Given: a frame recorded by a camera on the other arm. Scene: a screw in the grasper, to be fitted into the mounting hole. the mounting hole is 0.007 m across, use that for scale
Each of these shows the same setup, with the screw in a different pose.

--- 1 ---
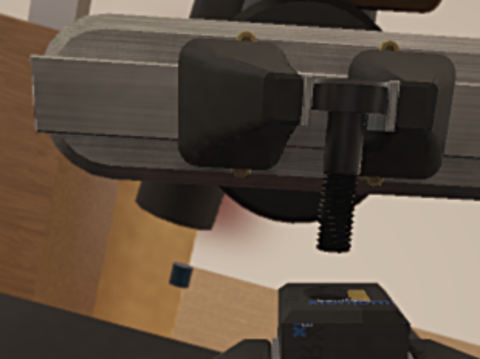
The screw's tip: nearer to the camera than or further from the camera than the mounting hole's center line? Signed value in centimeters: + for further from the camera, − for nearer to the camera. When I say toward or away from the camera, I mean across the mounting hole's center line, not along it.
-0.67
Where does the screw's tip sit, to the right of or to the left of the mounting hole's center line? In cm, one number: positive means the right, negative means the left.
0.07
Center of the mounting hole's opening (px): (327, 293)

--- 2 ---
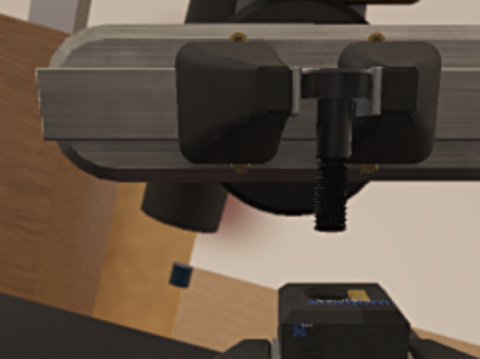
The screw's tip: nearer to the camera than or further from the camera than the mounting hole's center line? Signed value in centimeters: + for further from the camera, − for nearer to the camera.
0.00
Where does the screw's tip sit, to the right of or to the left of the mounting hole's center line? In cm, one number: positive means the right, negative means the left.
0.00
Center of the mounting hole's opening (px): (327, 293)

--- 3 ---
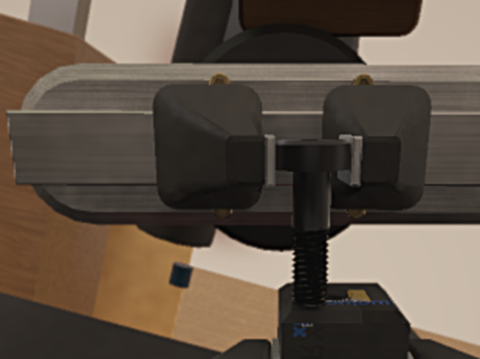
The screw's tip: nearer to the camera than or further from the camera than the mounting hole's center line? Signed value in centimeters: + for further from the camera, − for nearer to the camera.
-1.04
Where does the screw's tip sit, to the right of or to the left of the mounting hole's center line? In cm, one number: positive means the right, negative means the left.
-0.30
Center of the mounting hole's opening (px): (327, 293)

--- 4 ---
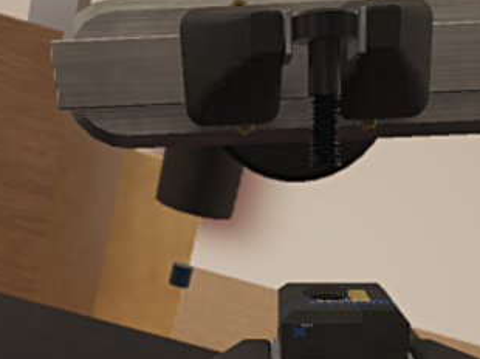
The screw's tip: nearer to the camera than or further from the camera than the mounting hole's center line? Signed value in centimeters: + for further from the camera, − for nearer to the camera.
1.12
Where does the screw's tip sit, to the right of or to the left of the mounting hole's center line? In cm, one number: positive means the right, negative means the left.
-0.13
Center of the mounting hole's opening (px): (327, 293)

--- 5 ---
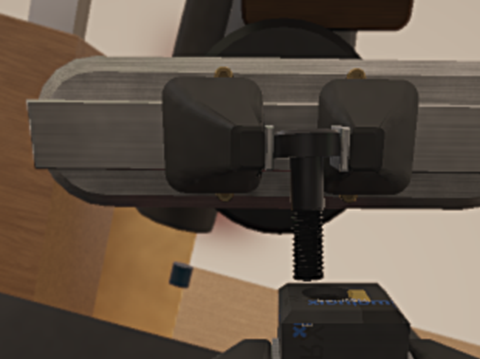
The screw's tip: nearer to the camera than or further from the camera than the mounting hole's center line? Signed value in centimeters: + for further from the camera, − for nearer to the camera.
0.09
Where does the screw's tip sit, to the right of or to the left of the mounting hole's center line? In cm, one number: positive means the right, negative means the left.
-0.35
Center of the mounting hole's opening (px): (327, 293)

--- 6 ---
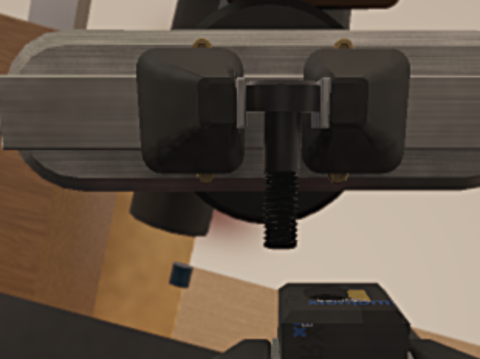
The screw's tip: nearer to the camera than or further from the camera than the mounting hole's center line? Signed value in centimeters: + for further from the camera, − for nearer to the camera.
-0.54
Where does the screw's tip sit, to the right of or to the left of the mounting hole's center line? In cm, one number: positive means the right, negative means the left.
-0.83
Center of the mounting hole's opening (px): (327, 293)
